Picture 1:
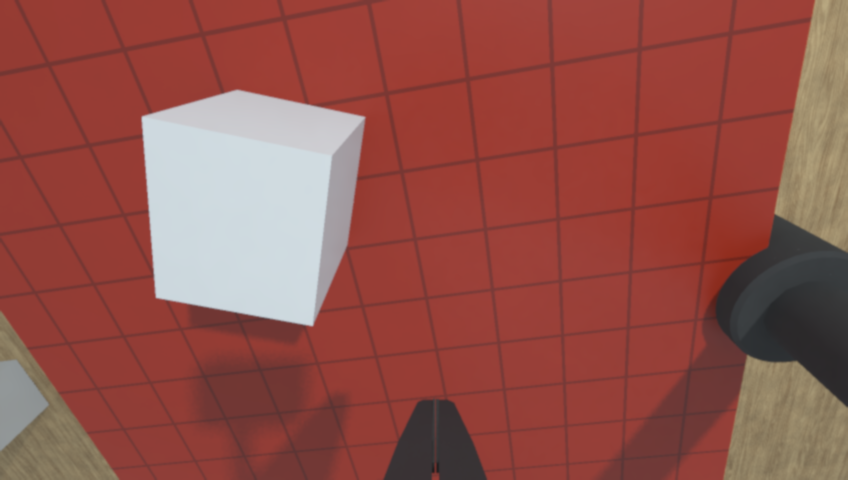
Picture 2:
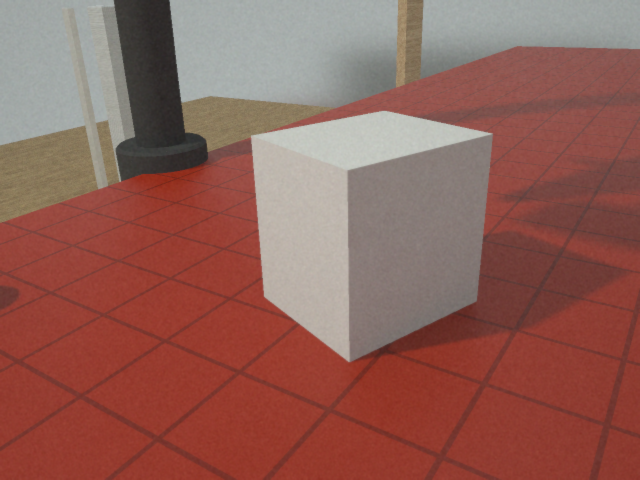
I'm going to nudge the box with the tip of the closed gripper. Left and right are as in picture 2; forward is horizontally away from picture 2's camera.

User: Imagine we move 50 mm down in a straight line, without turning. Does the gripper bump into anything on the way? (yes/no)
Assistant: no
